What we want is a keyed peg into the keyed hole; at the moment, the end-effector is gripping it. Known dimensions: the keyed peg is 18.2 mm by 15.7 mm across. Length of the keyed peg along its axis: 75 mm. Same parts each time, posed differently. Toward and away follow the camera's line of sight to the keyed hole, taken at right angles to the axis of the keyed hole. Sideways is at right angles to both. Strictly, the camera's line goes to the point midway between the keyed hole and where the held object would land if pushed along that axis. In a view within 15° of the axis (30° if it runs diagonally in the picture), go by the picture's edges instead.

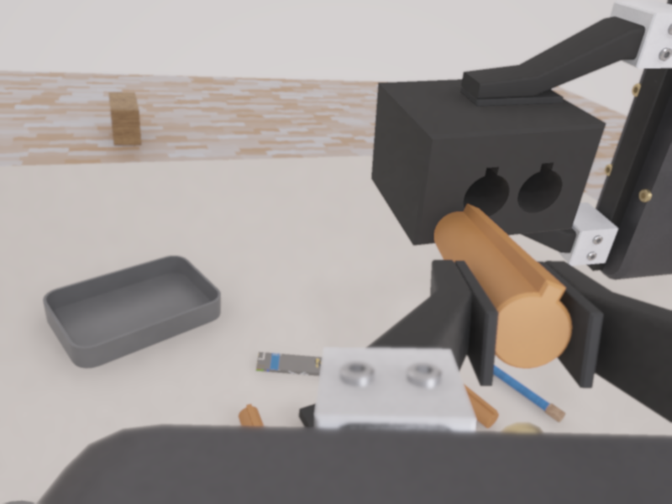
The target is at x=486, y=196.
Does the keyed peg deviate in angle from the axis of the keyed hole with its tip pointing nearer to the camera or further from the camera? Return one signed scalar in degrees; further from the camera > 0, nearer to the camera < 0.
24

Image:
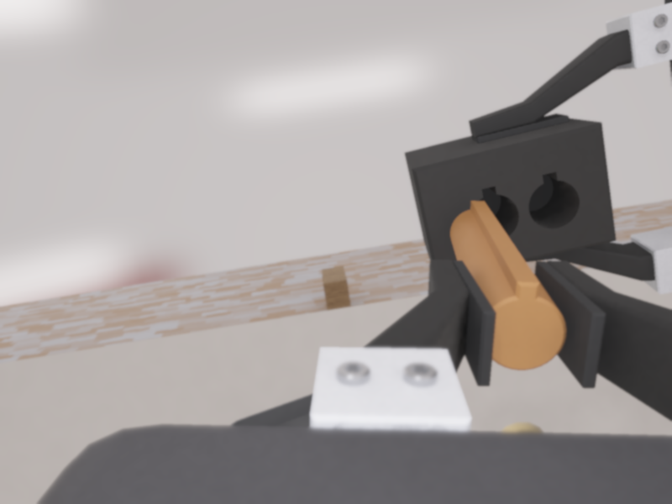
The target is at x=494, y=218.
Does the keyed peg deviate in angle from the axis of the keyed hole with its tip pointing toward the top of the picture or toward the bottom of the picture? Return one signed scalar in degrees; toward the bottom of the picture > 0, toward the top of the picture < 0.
-1

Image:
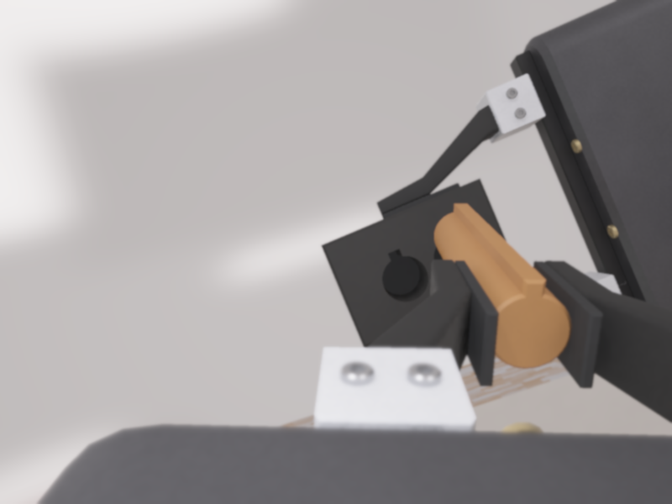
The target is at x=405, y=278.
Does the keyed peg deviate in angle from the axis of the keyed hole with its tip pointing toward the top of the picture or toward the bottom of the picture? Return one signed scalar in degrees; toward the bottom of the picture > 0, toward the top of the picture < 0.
-15

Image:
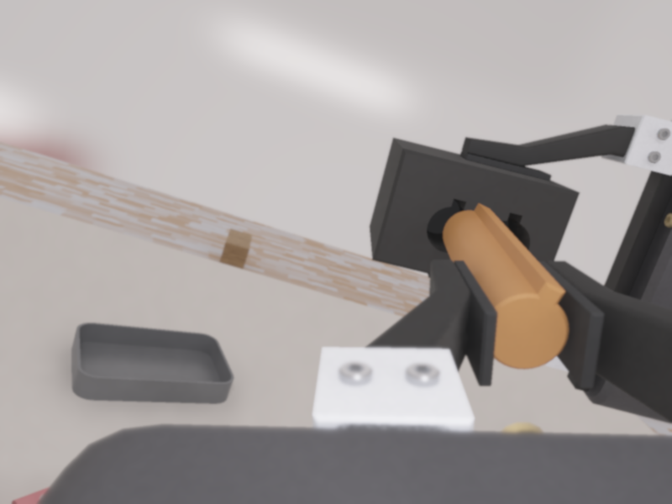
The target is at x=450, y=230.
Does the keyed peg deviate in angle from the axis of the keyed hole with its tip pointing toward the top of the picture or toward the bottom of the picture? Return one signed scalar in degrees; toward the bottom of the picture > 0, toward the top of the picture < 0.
0

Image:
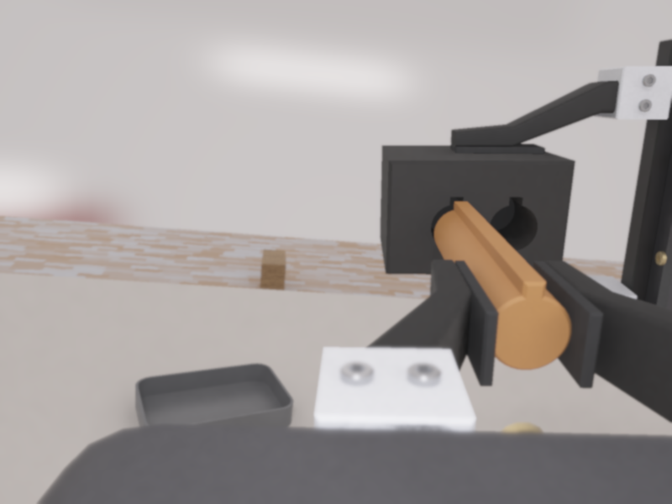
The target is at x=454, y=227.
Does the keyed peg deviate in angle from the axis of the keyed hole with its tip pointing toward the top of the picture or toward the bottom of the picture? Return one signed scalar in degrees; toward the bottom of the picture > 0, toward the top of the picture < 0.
0

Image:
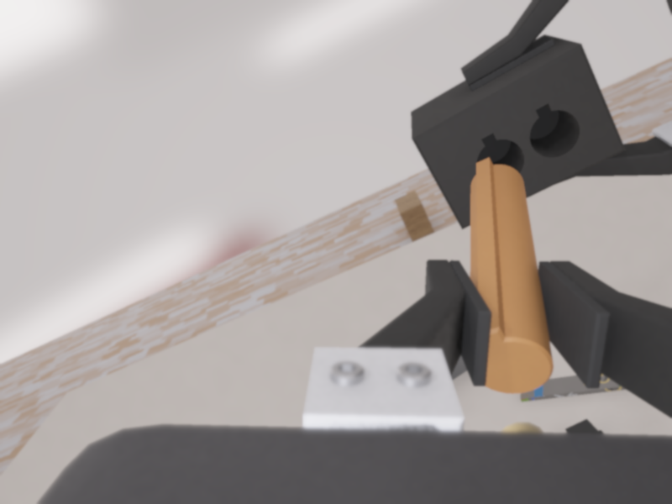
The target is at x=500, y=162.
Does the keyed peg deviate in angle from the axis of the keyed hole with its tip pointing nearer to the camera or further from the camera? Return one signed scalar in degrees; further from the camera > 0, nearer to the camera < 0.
-6

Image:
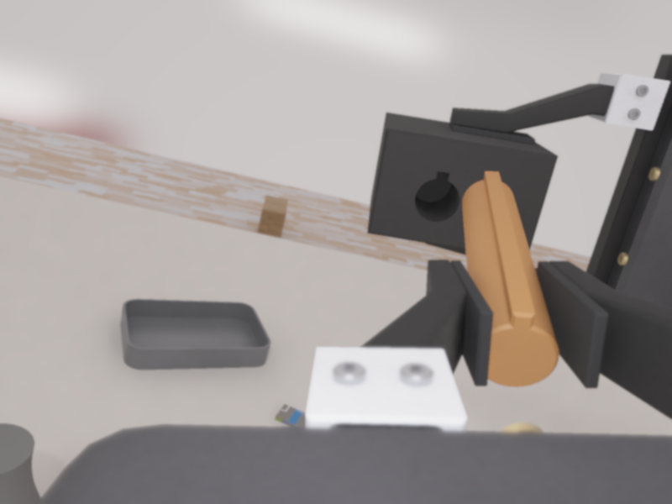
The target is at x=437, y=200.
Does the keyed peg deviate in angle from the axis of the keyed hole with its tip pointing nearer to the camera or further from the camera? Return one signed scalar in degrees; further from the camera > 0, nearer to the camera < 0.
-5
